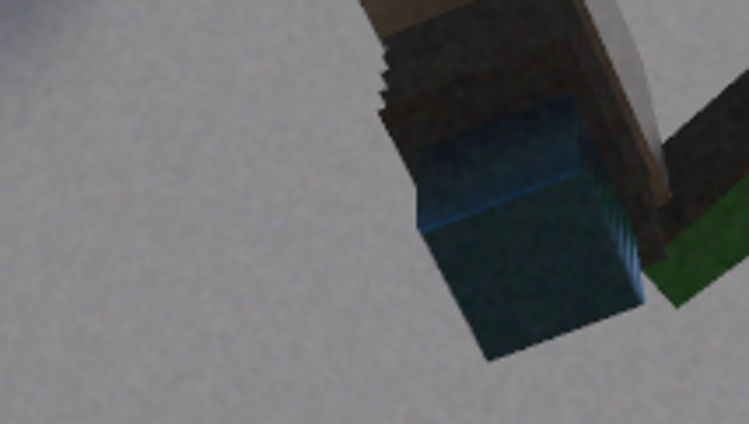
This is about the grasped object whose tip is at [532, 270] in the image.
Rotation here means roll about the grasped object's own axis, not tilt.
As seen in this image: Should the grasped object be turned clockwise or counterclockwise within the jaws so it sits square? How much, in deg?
counterclockwise, 16°

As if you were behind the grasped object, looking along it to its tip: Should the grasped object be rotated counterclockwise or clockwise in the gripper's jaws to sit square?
clockwise

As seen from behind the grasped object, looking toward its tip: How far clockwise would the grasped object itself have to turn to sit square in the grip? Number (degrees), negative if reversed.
16

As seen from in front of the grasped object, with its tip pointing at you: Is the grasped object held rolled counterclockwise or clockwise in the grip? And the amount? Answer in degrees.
clockwise, 16°
